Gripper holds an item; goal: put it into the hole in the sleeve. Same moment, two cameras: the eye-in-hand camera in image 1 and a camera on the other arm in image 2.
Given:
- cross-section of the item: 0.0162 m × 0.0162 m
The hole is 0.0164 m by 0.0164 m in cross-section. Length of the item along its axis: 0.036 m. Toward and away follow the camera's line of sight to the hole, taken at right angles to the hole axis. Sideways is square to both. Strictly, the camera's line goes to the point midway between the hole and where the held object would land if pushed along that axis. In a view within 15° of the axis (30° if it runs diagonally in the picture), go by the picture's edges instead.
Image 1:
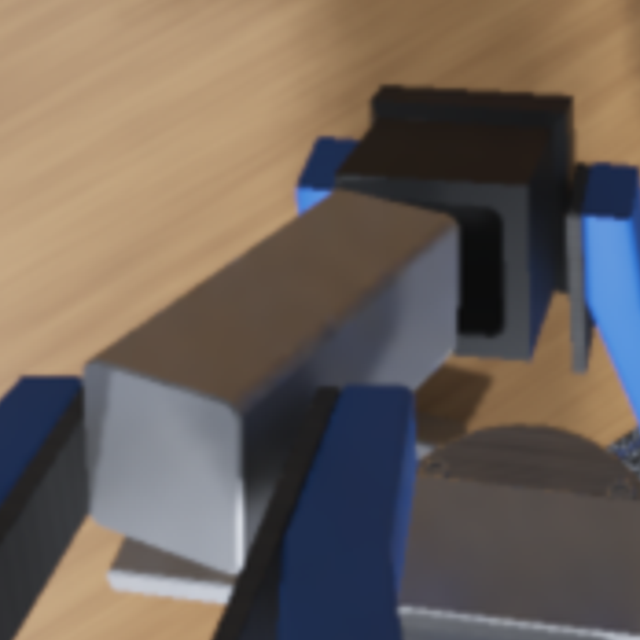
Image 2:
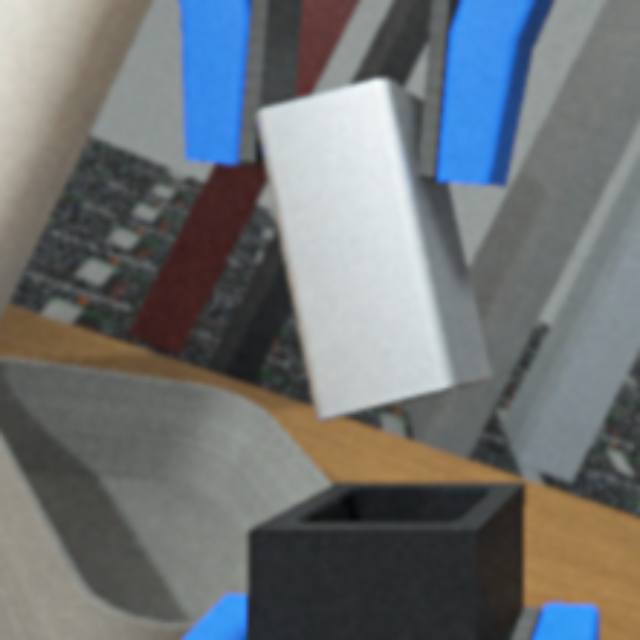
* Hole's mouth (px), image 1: (433, 268)
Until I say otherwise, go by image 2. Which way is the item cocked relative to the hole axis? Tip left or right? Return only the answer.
Right
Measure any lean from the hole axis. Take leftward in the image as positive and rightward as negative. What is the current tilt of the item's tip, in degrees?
-12°
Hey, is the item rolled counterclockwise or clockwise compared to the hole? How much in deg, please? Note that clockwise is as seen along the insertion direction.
Clockwise, 2°
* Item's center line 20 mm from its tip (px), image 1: (279, 365)
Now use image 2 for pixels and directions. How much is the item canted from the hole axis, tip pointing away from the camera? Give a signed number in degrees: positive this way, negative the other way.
-8
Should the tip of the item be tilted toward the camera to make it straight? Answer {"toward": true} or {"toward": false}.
{"toward": false}
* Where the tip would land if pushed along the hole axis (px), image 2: (408, 491)
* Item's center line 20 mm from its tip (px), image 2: (375, 236)
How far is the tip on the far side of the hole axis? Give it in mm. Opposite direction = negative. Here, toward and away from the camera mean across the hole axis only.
+6.3
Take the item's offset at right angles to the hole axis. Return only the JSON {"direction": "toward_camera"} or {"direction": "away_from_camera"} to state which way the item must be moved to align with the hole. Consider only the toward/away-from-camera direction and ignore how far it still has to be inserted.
{"direction": "toward_camera"}
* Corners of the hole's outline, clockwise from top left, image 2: (294, 522), (354, 487), (492, 487), (453, 522)
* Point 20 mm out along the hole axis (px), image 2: (403, 324)
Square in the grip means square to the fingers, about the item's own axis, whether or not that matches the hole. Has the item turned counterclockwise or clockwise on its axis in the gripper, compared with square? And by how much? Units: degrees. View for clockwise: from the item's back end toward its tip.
Clockwise, 3°
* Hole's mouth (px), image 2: (400, 503)
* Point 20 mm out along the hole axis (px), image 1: (378, 373)
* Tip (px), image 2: (409, 399)
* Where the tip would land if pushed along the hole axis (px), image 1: (421, 220)
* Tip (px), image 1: (393, 269)
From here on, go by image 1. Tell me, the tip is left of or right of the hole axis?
Left
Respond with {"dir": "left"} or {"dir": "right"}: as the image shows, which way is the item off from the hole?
{"dir": "left"}
